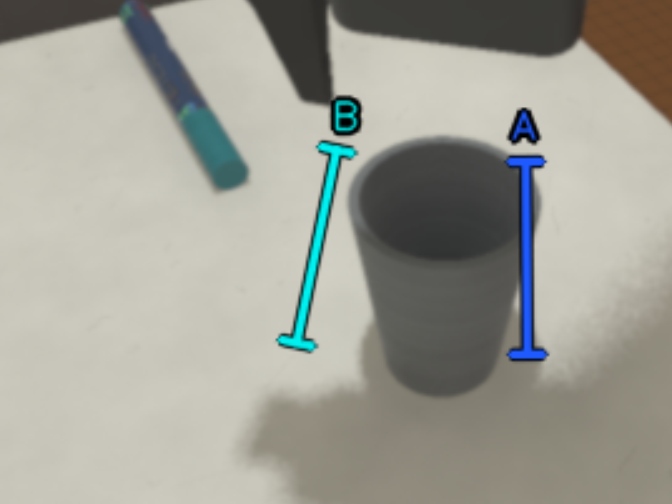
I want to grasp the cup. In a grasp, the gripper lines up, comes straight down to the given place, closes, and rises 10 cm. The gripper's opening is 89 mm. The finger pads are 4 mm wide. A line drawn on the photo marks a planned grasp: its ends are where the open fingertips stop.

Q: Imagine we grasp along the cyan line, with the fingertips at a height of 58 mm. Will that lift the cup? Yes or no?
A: No
